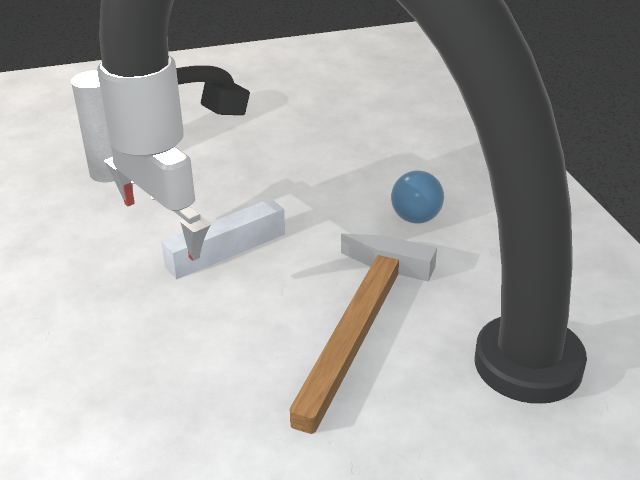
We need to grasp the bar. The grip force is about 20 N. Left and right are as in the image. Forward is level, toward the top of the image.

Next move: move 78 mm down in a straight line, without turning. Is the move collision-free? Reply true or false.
false
